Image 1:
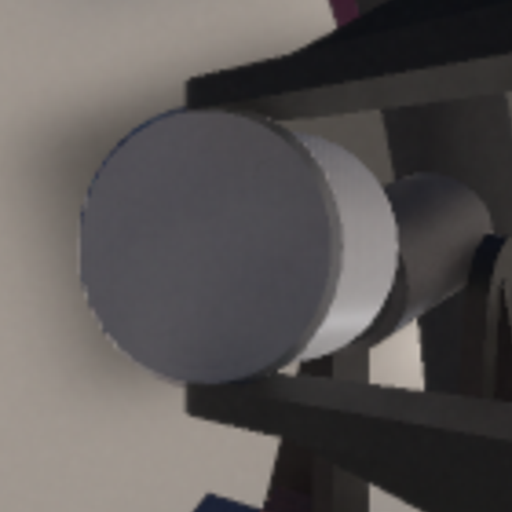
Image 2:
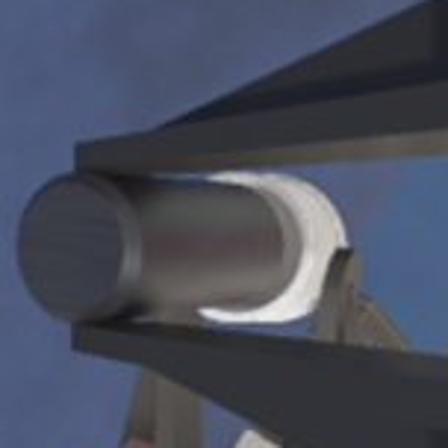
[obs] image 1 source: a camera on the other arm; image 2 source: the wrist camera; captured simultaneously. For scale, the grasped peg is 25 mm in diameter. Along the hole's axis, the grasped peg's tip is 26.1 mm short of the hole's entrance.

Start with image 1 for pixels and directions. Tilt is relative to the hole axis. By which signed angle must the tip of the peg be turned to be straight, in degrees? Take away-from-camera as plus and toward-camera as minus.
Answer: -3.9°
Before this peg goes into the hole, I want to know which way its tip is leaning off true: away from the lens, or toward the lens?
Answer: Away from the lens
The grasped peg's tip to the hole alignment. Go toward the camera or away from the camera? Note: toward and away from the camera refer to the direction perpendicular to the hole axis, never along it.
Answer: toward
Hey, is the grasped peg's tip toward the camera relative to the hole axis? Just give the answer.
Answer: no
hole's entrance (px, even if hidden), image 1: (281, 247)
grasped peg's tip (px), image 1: (330, 285)
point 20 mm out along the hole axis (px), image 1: (327, 247)
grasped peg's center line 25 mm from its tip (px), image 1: (382, 257)
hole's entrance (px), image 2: (233, 246)
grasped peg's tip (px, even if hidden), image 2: (227, 243)
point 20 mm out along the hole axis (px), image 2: (204, 245)
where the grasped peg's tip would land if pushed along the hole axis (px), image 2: (262, 244)
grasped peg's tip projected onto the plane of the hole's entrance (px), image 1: (271, 289)
